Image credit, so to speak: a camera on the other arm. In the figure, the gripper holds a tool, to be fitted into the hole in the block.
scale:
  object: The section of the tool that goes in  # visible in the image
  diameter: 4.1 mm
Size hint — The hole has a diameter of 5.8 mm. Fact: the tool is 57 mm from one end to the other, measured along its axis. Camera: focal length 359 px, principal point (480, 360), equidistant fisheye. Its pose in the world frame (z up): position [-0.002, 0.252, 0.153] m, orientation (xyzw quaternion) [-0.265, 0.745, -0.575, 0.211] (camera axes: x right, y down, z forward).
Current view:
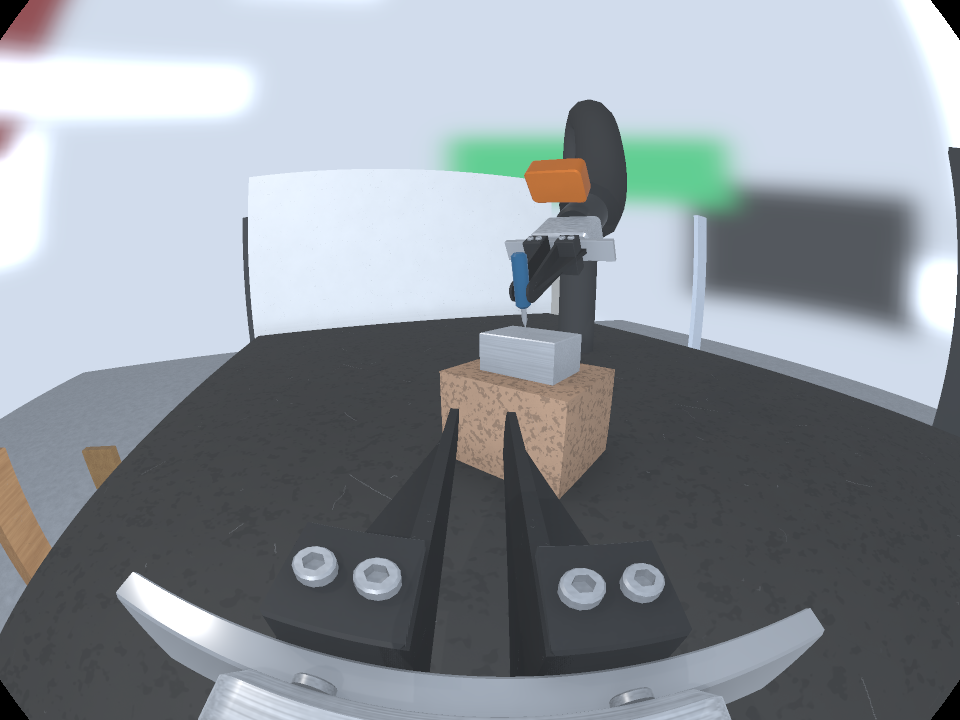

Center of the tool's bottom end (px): (525, 327)
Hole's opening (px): (526, 334)
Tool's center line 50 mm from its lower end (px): (519, 262)
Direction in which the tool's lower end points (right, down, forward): [0.13, 0.89, 0.44]
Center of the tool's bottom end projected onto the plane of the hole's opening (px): (525, 333)

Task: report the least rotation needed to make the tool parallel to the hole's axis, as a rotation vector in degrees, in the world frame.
[14, 2, 0]

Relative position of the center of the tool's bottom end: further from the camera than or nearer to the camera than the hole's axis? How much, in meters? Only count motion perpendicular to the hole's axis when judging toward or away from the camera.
Can't tell exactly from this view: probably between 0.0080 m nearer and 0.0100 m further. I'd look again from closer, or from another side.

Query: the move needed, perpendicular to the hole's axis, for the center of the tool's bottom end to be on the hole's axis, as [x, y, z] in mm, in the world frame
[-2.2, 1.9, 0.0]

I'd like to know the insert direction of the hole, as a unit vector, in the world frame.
[0.00, 0.00, -1.00]

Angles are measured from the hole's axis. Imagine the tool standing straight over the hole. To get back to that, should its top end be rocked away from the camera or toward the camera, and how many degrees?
Away from the camera, 13 degrees.

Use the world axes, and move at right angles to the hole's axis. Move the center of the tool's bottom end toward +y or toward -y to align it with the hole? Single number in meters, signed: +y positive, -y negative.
0.0019

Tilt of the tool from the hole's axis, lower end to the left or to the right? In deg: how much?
Right, 5 deg
